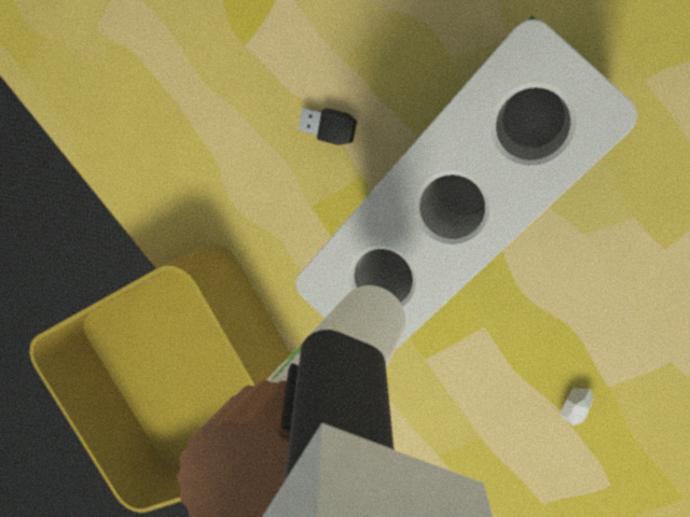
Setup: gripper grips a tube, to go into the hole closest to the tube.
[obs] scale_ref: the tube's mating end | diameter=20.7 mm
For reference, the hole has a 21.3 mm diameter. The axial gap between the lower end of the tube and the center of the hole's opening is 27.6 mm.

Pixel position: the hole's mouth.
(381, 279)
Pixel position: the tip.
(372, 317)
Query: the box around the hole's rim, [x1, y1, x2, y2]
[352, 250, 411, 307]
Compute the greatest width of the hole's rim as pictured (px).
61 px
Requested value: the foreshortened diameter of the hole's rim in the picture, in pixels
56 px
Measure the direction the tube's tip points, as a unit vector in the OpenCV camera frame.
[0.27, -0.23, 0.94]
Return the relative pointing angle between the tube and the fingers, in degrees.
21°
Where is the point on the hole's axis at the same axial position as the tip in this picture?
(359, 308)
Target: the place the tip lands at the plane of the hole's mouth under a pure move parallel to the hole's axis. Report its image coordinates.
(393, 287)
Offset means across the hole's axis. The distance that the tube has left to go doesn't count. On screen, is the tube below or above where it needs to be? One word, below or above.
below
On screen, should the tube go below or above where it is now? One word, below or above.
above
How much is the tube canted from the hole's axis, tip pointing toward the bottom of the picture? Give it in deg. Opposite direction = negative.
3
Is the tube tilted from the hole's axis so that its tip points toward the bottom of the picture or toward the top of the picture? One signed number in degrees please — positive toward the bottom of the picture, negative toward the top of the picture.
3
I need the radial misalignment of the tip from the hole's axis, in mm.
4.9 mm
